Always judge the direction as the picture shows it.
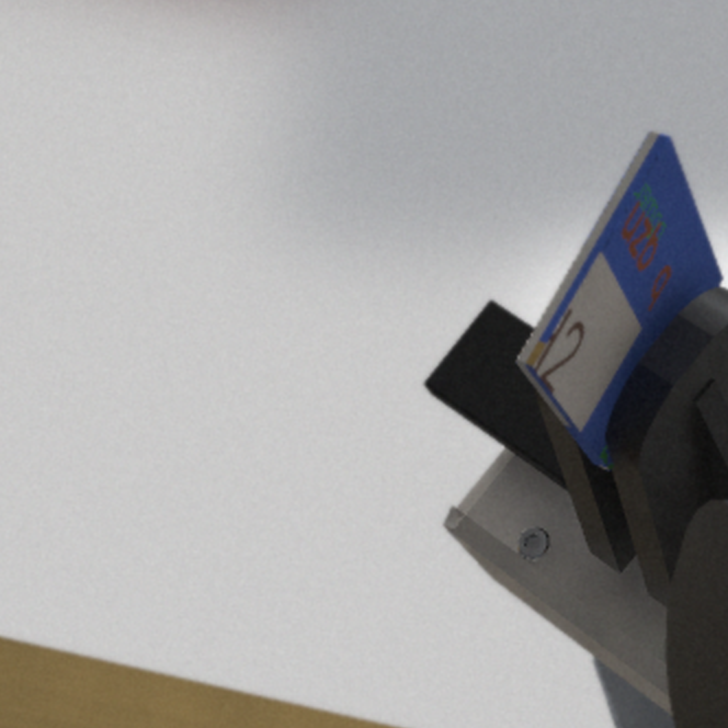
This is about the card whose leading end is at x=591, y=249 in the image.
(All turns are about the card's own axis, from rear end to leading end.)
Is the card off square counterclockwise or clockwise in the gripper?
counterclockwise
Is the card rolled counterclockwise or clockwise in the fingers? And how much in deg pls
counterclockwise, 9°
